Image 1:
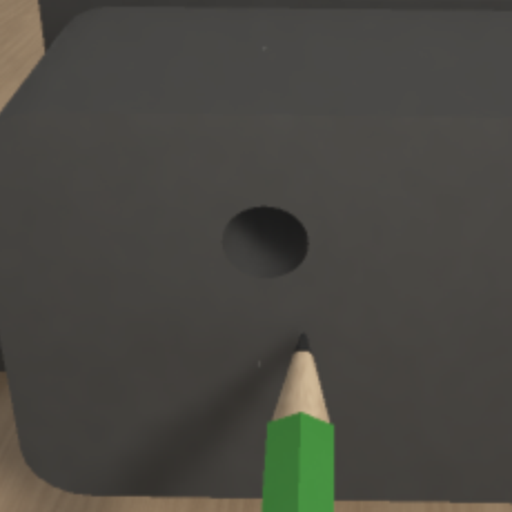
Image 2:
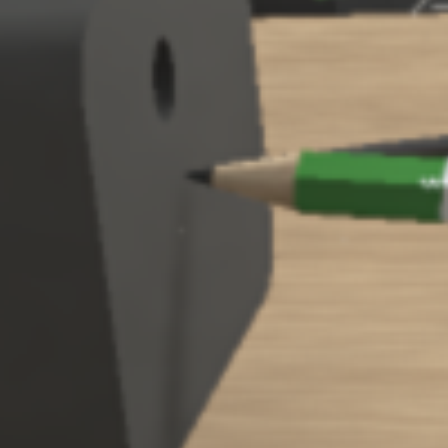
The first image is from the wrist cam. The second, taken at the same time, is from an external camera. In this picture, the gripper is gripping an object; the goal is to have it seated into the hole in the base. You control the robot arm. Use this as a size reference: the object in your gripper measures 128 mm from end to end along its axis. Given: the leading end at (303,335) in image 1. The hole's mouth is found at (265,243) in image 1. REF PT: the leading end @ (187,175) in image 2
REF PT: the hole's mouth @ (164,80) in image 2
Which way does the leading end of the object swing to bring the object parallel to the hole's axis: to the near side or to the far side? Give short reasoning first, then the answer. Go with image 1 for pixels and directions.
If it were straight, the object would be seen about 42° from end-on
It's seen about 48° from end-on
Its tail end leans 48 - 42 = 6° to the far side, so its leading end points to the near side
Answer: far side

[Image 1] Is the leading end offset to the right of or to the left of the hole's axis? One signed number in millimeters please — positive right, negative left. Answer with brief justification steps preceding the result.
Leading end at (303,335), hole at (265,243)
Gap along the axis ≈ 0.2 mm
Pushed straight in, it lands at (303,334)
Its miss has a component of 42.7 px right
Scale that way ≈ 6.43 px/mm
Offset = 42.7 / 6.43 = 6.6 mm
Answer: 6.6

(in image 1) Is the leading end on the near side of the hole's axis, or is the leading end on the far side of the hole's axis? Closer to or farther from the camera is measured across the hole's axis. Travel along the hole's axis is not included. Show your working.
Image 1: leading end at (303,335), hole at (265,243)
Image 2: leading end at (187,175), hole at (164,80)
Let g be the gap along the axis, d the offset away from image 1's camera, and s the offset to the right in image 1
s ≈ 6.6 mm
In image 1 it looks 13.9 mm out along the axis: 0.59 g + 0.81 d - 0.04 s = 13.9
In image 2 it looks 3.1 mm out along the axis: 0.97 g + 0.07 d + 0.25 s = 3.1
Solving: g = 0.2 mm, d = 17.3 mm
Answer: far side
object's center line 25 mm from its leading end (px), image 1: (298,481)
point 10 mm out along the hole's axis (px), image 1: (261,285)
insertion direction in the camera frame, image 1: [0.02, -0.41, 0.91]
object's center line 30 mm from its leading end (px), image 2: (374,187)
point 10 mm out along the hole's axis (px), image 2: (227,77)
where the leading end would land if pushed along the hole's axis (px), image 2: (186,175)
